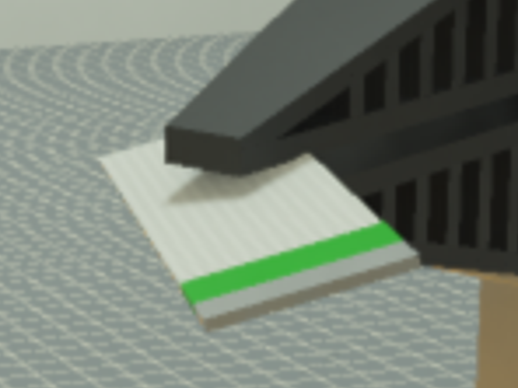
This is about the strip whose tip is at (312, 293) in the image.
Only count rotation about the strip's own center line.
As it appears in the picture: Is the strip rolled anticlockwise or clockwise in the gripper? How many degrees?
Anticlockwise, 15 degrees
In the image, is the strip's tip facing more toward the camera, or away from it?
Toward
